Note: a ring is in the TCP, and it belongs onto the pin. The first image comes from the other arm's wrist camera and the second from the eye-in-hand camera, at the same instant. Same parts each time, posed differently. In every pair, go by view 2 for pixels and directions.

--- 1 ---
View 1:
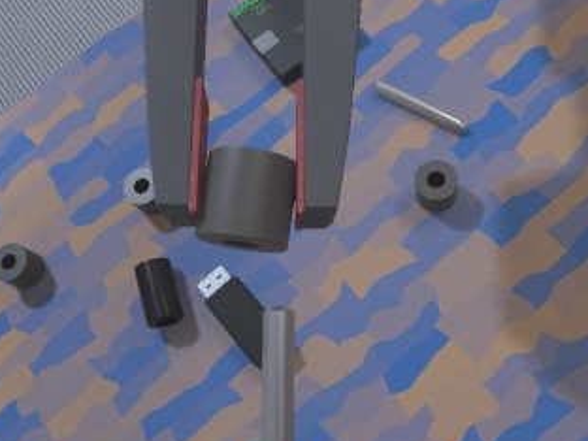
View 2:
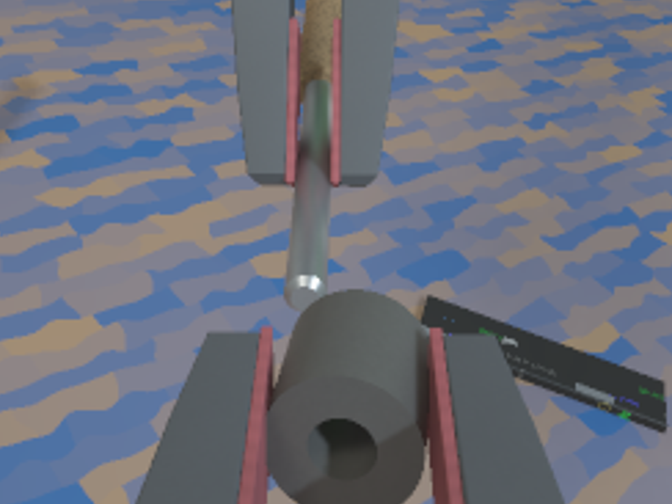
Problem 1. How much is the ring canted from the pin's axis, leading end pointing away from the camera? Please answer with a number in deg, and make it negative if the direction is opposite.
4.2
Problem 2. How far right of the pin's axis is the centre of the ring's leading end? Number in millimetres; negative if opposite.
7.6
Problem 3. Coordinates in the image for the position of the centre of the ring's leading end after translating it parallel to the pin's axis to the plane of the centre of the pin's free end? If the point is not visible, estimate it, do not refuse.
(360, 293)

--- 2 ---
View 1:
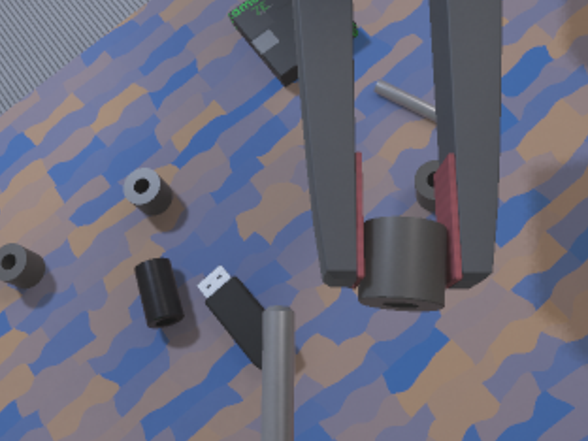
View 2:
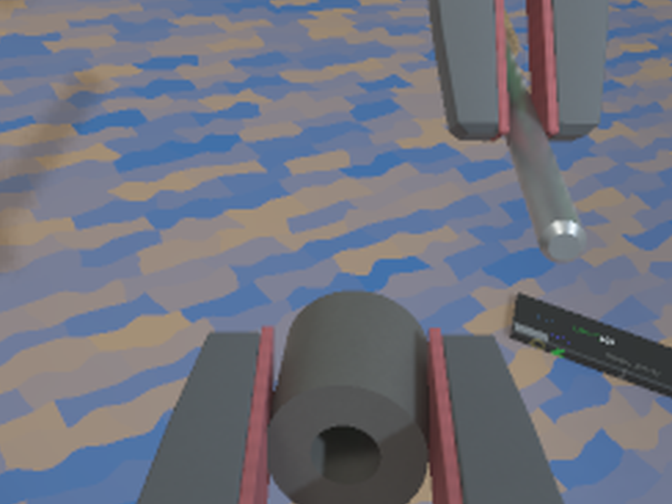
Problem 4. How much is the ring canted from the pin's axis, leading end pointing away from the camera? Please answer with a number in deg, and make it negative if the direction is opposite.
0.9
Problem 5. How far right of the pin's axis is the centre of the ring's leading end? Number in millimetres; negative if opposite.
-27.7
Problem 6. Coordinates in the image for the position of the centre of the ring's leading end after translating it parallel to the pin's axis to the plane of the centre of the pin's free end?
(357, 338)

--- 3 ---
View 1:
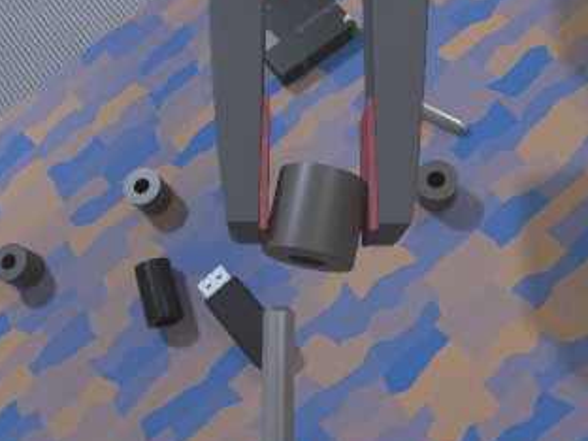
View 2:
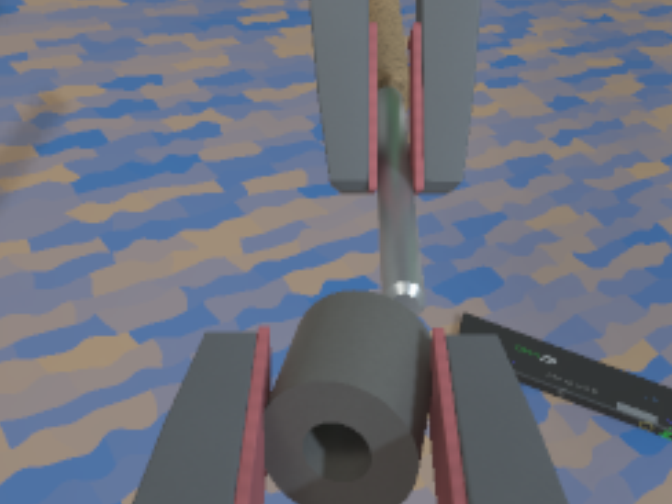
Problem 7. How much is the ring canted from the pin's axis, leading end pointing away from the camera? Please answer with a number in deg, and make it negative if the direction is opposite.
1.4
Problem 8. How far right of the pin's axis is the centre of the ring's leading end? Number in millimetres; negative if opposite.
-5.3
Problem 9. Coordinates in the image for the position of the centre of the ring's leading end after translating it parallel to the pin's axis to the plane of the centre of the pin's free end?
(364, 306)

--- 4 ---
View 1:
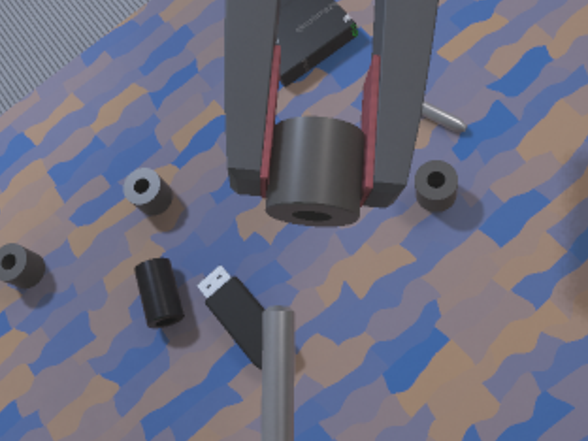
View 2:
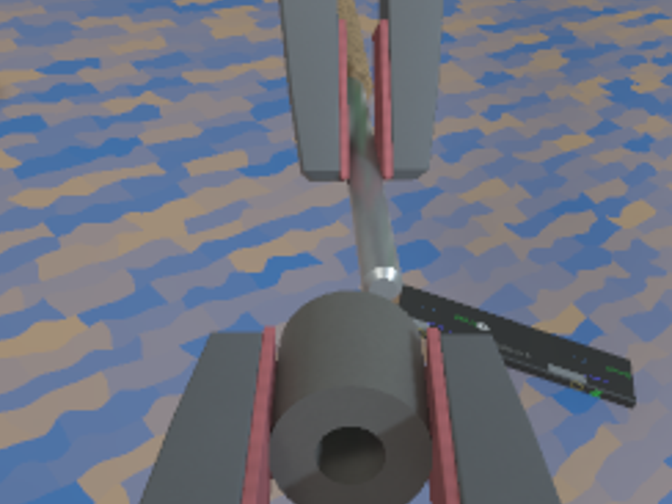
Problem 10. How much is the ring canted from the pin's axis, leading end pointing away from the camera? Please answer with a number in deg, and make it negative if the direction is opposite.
2.1
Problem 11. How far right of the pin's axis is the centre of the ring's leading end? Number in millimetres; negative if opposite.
-5.5
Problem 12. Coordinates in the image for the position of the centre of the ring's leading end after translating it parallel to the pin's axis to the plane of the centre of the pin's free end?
(341, 268)

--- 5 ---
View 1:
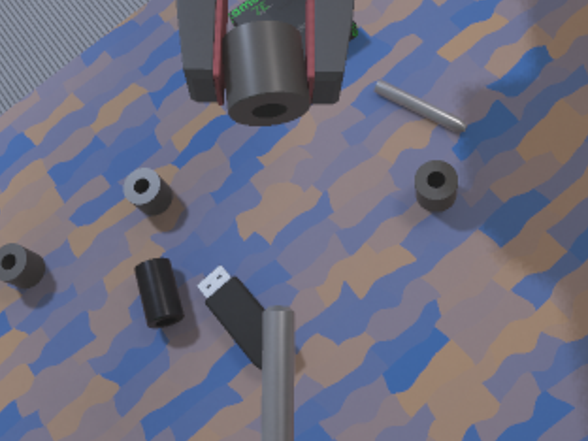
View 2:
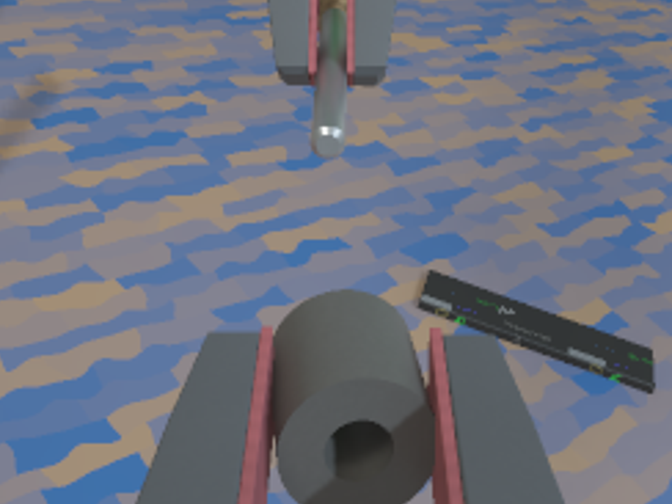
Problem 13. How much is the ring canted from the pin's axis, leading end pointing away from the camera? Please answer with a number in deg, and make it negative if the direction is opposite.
0.9
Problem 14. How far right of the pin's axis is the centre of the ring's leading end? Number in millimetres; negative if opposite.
2.9
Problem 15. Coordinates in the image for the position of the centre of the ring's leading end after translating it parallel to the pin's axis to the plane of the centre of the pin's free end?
(343, 184)
